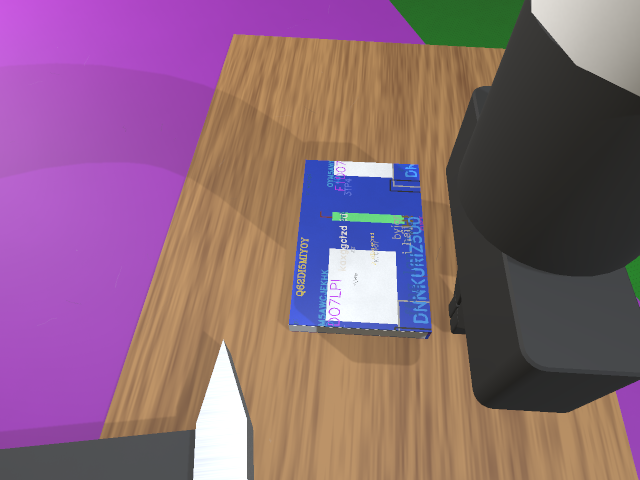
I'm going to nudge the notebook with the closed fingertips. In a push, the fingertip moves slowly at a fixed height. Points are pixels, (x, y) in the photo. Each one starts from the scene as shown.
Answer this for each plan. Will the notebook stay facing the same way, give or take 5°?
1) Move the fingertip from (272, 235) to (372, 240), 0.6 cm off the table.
Yes
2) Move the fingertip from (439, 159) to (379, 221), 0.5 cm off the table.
No
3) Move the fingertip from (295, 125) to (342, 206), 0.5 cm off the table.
Yes
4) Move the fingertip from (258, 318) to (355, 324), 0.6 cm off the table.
No
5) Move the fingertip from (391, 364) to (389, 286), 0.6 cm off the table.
No
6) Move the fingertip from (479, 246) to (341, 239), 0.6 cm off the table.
Yes
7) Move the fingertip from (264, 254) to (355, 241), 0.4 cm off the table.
Yes
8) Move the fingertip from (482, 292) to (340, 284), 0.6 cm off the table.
No
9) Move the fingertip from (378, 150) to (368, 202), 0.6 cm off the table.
Yes
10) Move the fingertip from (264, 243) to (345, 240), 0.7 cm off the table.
Yes
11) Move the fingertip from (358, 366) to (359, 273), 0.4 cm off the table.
Yes
